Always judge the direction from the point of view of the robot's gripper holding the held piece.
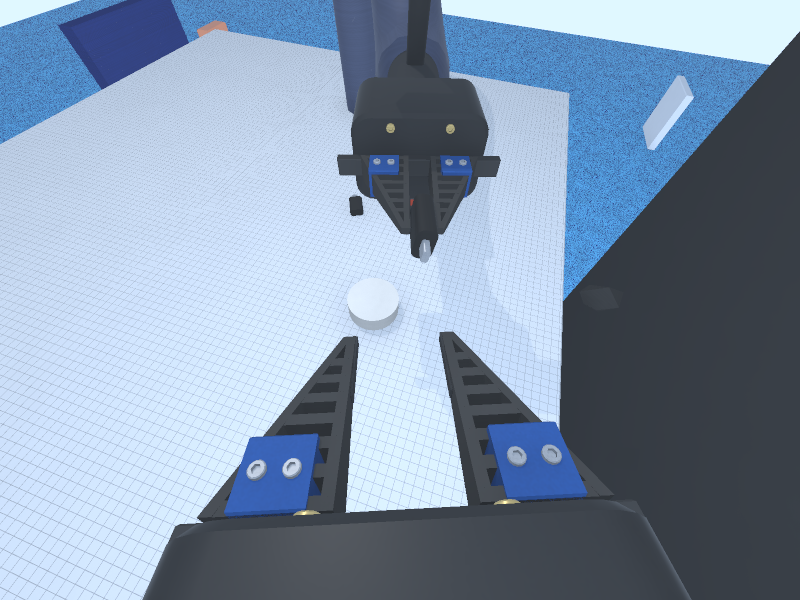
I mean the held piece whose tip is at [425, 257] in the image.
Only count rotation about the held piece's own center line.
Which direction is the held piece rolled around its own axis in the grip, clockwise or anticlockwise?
Anticlockwise
